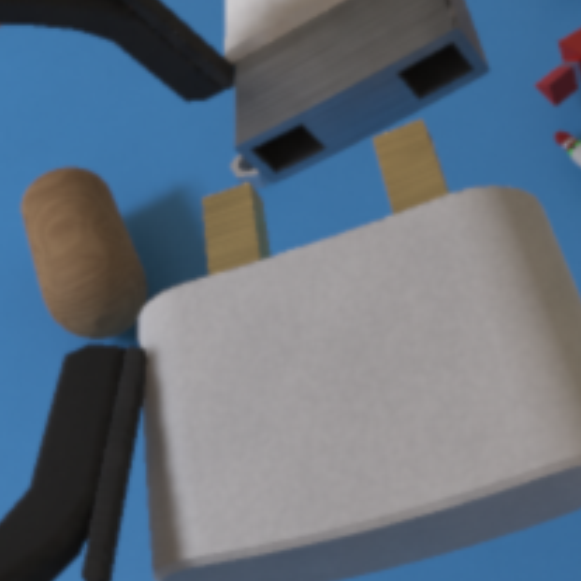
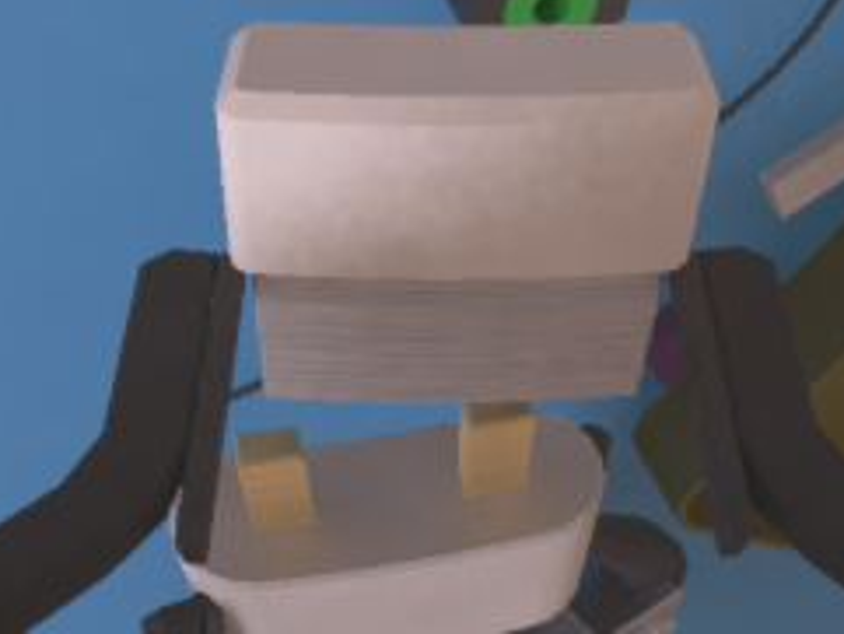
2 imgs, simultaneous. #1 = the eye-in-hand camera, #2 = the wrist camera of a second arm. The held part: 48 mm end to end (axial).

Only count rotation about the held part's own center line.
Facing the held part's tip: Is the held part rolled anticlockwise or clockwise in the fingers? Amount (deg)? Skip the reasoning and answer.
Clockwise, 21°
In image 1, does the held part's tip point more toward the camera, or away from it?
Away
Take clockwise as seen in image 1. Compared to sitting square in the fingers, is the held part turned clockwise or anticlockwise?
Anticlockwise
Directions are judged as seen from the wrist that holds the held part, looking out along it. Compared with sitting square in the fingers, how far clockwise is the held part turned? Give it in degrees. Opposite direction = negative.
-21
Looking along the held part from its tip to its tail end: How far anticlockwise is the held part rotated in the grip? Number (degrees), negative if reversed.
-21
